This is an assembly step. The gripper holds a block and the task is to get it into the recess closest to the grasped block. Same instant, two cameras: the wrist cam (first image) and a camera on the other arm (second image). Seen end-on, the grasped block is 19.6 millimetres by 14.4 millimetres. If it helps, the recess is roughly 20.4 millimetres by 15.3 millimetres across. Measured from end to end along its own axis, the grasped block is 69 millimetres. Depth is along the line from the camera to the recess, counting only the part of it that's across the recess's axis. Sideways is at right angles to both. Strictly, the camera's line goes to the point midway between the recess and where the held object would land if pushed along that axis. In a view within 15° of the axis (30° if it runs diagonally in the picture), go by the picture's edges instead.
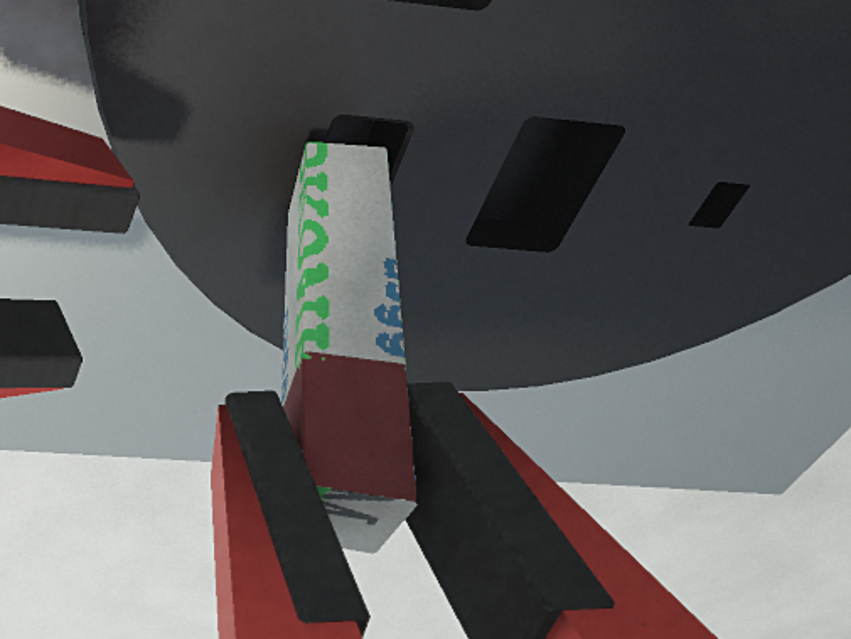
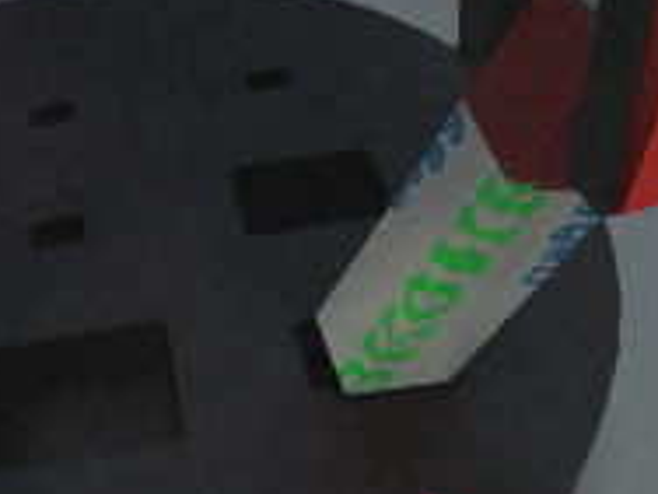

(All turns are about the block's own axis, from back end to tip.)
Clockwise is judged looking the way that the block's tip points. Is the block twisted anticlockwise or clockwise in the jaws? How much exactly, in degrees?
2 degrees anticlockwise
